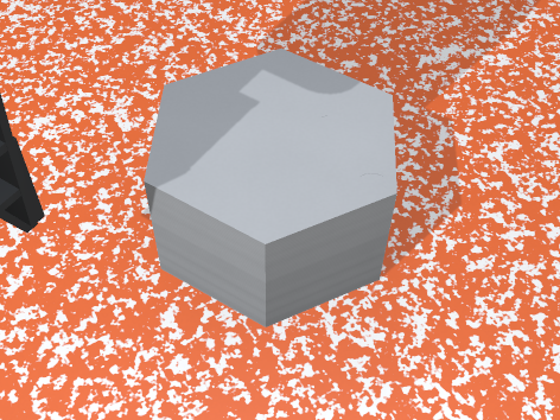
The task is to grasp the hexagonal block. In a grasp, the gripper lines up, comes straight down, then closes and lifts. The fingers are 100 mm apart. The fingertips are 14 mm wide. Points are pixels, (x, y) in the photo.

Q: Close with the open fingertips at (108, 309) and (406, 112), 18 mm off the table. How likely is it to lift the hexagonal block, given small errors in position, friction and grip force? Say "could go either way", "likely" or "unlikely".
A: likely
